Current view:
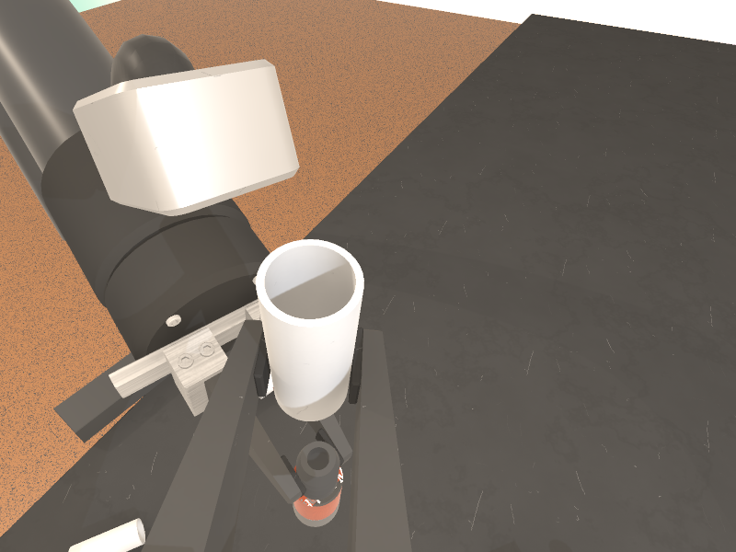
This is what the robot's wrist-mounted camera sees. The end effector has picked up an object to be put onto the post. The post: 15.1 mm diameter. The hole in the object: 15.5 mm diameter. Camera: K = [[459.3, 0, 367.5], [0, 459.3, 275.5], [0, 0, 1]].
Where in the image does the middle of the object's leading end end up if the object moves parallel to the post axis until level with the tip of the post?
(310, 456)
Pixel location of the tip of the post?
(318, 458)
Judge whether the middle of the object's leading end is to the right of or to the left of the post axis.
left
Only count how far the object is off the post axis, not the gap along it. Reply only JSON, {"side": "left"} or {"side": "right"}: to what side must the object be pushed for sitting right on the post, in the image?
{"side": "right"}
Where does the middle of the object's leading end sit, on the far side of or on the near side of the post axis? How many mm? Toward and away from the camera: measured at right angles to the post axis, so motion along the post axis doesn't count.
far side, 0.6 mm
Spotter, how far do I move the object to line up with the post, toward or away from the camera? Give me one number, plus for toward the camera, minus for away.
+0.6 mm
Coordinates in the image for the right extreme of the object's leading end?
(347, 385)
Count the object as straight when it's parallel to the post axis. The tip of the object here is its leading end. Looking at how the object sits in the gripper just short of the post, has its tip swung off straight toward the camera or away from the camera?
Its tip has swung 4° away from the camera.
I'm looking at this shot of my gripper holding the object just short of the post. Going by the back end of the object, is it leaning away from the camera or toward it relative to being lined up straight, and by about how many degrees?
Toward the camera, 4°
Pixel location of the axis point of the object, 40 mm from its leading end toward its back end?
(310, 296)
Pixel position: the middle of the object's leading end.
(311, 385)
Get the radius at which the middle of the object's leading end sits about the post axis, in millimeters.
2.6 mm
